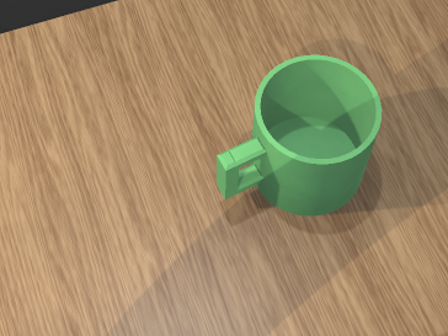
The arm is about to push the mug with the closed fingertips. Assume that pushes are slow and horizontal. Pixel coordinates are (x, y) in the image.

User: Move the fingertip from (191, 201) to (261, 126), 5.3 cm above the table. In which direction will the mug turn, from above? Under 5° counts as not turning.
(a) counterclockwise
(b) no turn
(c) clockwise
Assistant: c
